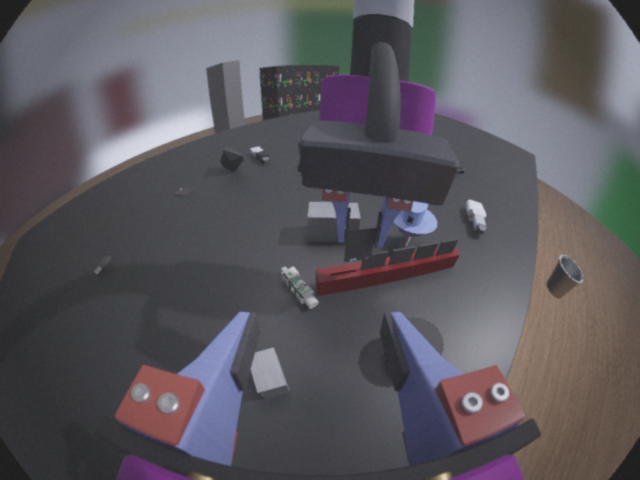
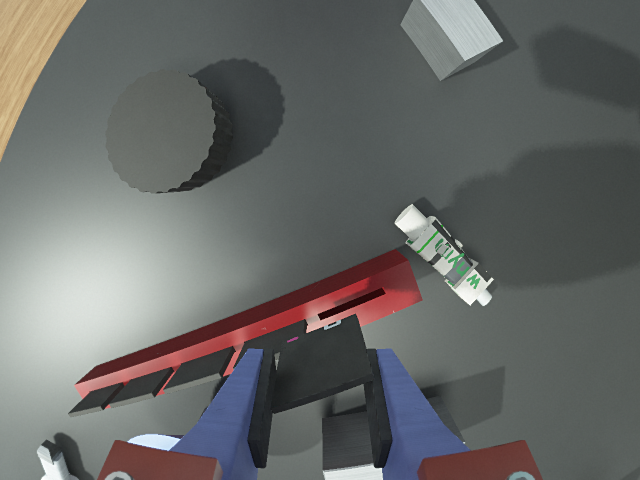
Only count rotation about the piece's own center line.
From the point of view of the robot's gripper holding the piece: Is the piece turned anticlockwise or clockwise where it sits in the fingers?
Anticlockwise

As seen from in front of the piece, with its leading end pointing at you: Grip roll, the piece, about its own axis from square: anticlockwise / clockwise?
Clockwise
